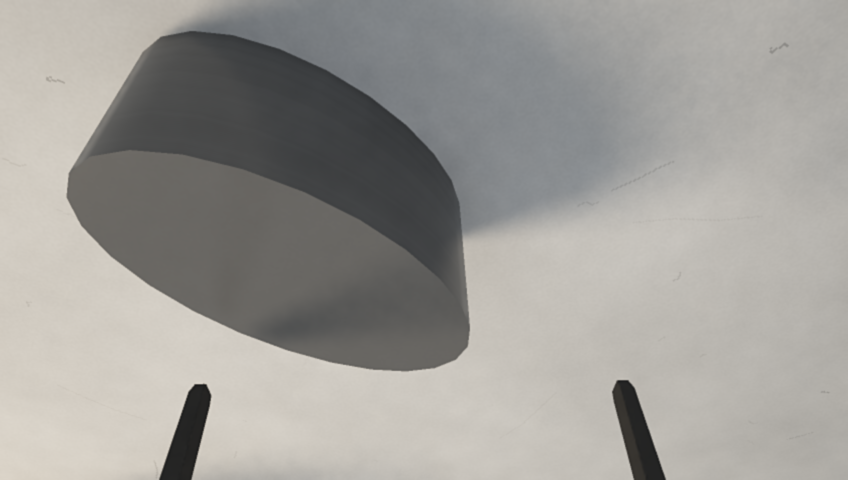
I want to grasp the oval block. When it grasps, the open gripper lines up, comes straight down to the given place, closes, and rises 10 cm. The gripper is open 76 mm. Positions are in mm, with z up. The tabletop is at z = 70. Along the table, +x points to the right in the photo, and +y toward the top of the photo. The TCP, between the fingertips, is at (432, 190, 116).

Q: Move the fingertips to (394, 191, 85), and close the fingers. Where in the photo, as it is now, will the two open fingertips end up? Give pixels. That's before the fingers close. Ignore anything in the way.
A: (69, 267) and (416, 265)

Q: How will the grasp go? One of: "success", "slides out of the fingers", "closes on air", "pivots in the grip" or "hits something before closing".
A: hits something before closing

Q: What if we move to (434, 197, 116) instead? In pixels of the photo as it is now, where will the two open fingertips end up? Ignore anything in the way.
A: (211, 366) and (636, 363)

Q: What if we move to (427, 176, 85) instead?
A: (234, 306) and (553, 304)
